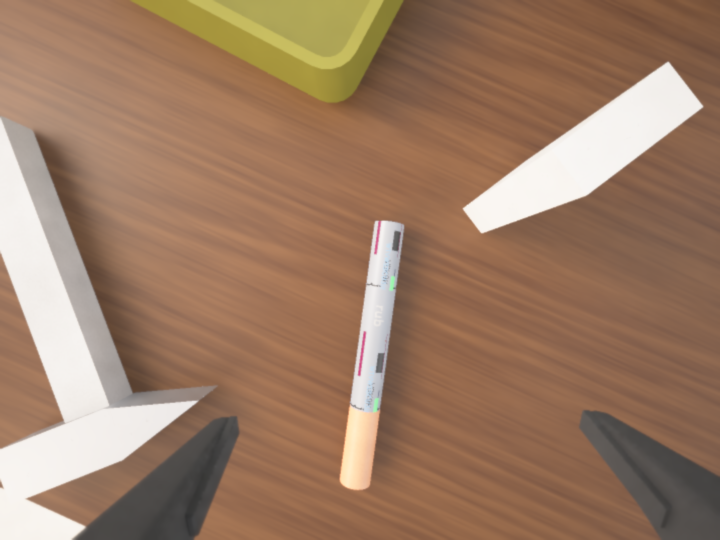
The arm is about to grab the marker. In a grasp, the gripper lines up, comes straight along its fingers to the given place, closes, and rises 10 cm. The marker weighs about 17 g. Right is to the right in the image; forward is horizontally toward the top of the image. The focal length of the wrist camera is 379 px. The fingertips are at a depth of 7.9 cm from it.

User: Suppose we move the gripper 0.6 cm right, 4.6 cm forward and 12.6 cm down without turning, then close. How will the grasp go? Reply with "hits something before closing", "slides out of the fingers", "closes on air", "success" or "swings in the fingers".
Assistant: success

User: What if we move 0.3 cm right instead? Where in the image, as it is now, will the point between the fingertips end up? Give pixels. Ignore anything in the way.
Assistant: [425, 421]

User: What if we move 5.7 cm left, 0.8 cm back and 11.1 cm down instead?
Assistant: [265, 352]

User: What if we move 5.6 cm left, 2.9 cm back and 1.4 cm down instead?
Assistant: [170, 519]

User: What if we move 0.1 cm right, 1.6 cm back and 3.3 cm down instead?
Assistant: [398, 433]

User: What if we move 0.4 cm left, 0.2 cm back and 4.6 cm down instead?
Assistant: [379, 374]

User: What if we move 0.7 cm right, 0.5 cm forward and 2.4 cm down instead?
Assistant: [424, 368]

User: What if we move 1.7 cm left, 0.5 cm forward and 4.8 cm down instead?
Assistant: [340, 351]
